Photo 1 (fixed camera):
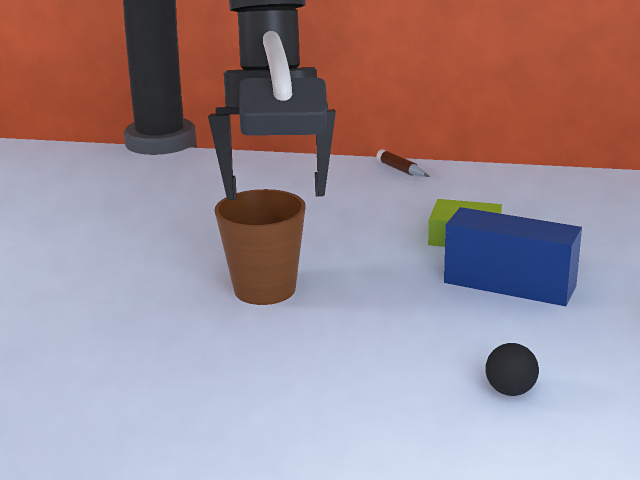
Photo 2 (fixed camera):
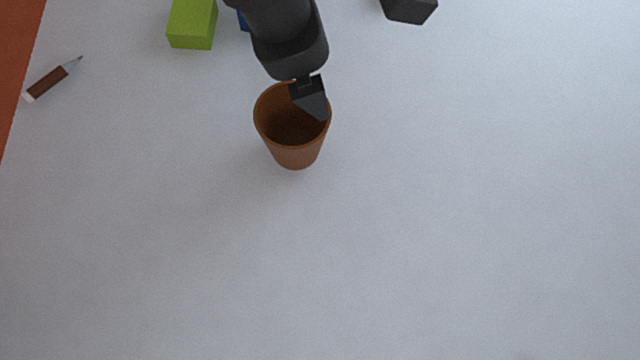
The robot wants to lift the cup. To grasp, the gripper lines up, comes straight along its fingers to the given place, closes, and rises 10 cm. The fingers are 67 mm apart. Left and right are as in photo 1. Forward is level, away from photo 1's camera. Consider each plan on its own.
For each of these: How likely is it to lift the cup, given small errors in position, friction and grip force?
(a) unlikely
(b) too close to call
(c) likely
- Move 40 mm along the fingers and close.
a
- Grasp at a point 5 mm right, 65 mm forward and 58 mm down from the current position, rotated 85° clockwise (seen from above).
a
